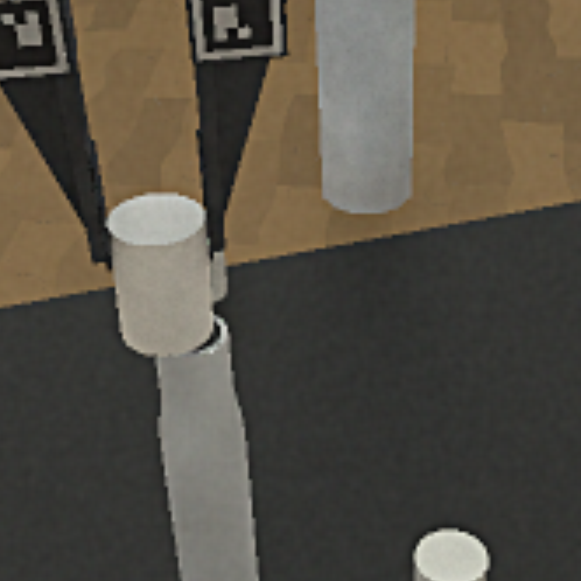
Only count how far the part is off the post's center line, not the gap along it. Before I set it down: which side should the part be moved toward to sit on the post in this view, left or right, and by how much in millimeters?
Right, 4.6 millimeters
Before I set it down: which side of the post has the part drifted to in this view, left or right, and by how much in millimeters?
Left, 4.6 millimeters
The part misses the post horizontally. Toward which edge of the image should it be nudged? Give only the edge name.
right
